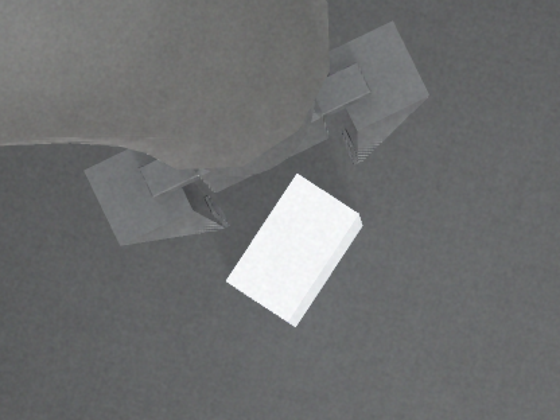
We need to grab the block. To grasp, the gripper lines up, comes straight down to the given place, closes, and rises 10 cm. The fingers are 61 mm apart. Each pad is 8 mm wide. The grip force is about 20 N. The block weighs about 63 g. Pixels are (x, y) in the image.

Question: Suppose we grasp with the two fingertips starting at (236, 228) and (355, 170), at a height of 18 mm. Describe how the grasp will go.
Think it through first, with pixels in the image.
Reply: Way in: clear.
The fingers overlap it by 18 mm from their tips.
They meet a corner or a slope.
That's too steep for friction to hold.
Answer: It slips out as the fingers close.
